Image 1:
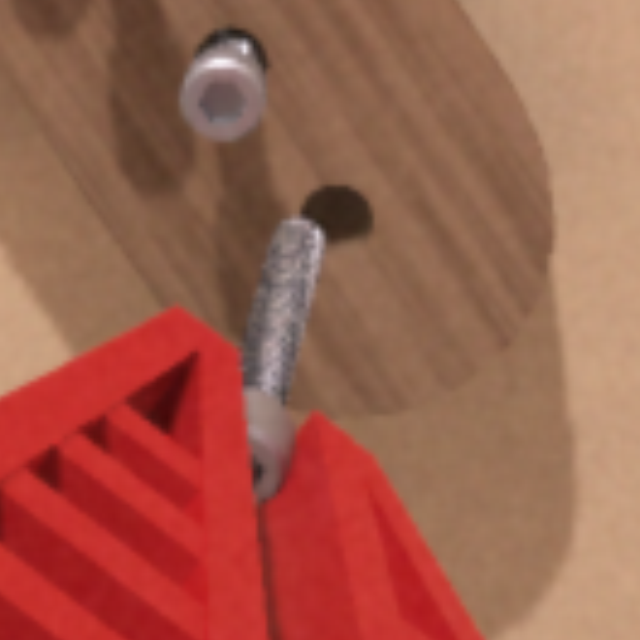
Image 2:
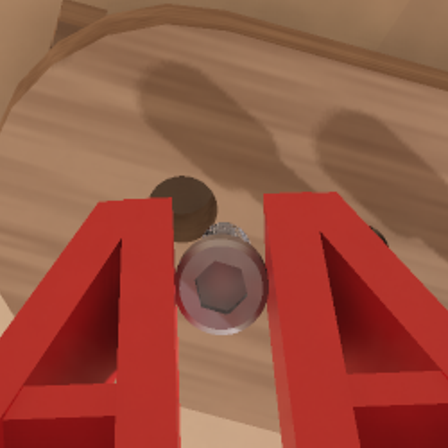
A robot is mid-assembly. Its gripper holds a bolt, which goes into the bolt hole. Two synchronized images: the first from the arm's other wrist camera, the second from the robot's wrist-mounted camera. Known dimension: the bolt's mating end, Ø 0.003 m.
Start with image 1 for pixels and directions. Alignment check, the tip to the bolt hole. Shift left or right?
Right
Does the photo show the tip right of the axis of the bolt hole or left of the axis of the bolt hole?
Left
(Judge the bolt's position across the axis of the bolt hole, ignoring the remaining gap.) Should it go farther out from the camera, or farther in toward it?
Farther out from the camera, 1.3 mm.
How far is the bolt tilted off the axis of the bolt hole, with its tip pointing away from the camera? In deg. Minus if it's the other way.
-14
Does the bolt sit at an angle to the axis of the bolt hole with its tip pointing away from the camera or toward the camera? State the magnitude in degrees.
14° toward
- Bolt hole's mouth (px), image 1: (336, 220)
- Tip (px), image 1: (300, 239)
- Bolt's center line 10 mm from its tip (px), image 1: (268, 355)
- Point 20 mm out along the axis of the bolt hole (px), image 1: (334, 370)
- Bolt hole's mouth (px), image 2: (182, 209)
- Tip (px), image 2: (225, 247)
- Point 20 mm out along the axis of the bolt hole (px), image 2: (186, 346)
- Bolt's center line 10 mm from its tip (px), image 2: (223, 267)
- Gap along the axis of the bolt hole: 6.8 mm
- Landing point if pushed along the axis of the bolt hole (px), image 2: (221, 206)
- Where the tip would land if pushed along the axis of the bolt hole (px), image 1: (302, 196)
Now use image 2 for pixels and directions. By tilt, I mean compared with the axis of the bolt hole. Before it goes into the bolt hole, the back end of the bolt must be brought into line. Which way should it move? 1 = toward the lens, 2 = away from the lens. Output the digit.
2
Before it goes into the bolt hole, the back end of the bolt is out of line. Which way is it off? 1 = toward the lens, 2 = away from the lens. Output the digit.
1
